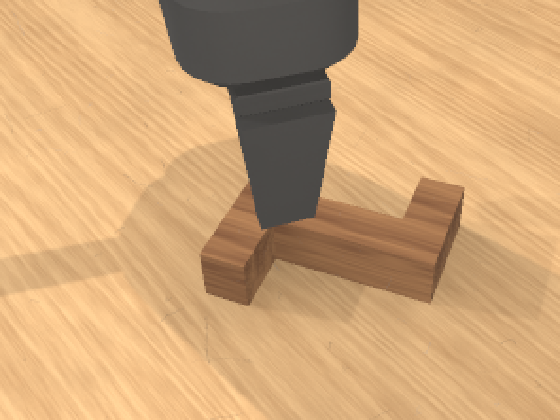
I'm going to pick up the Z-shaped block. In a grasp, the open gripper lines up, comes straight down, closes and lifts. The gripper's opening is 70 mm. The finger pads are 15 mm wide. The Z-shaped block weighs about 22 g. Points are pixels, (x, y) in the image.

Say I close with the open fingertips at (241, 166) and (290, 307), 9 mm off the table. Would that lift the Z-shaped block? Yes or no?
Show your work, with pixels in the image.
Way in: clear.
The fingers overlap it by 11 mm from their tips.
Width at the pads: 32 mm
Once gripped, the pads press on it about 20° from head-on.
Weight: about 22 g
Center of mass: (337, 239), 28 mm horizontally from the middle of where it's gripped
The pads can hold that.
Answer: Yes
